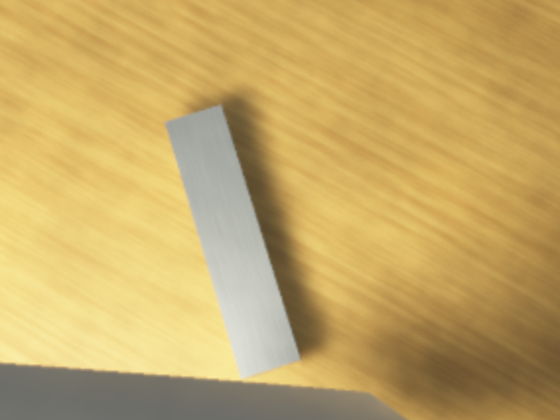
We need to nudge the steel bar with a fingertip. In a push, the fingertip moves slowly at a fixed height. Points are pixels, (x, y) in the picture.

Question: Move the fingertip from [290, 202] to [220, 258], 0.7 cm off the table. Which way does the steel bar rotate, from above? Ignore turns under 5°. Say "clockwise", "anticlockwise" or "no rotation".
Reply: no rotation

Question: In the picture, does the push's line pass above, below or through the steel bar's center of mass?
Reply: Through it

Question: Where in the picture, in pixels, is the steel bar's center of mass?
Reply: [233, 242]
